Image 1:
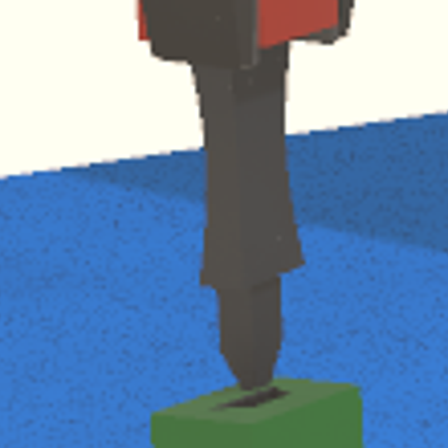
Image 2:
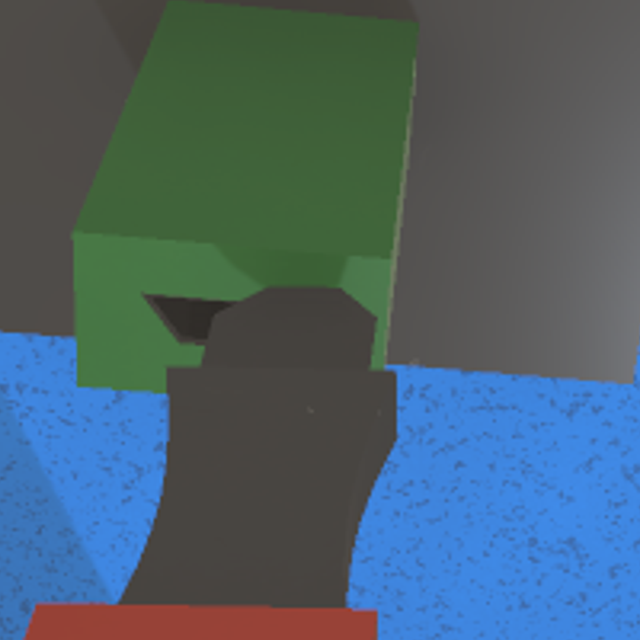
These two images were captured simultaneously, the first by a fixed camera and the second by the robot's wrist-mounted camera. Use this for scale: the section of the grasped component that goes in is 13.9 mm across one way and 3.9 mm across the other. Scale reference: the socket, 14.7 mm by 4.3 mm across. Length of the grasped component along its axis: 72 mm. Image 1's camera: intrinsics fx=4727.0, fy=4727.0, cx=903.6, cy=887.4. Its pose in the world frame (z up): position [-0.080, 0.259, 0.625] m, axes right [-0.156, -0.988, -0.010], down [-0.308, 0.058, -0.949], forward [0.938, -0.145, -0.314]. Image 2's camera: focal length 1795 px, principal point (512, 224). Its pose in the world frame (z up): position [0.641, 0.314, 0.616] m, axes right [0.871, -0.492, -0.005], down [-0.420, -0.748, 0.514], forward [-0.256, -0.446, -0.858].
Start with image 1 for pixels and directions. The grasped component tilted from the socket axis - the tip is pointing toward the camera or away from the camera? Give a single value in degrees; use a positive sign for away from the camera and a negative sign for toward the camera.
1

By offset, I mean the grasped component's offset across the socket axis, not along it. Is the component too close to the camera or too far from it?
Too far

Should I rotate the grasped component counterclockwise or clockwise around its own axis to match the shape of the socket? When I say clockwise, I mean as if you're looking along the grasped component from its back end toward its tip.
clockwise

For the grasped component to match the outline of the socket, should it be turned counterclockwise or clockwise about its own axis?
clockwise

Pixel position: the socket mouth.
(256, 398)

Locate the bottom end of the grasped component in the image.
(258, 386)

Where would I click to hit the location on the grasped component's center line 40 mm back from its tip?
(243, 102)

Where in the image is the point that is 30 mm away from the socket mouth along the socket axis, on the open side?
(245, 184)

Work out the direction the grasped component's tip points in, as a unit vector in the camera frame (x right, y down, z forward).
[0.01, 0.95, 0.32]

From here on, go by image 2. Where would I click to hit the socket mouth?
(231, 324)

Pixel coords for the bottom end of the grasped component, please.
(305, 295)

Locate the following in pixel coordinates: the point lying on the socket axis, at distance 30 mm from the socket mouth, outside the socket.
(175, 548)

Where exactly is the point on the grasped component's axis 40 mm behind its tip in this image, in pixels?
(239, 613)

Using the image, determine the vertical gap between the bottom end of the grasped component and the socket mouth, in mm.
0.2 mm

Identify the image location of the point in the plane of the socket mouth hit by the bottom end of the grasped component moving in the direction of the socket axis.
(305, 293)

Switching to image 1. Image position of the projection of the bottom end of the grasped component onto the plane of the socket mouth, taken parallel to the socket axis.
(258, 387)
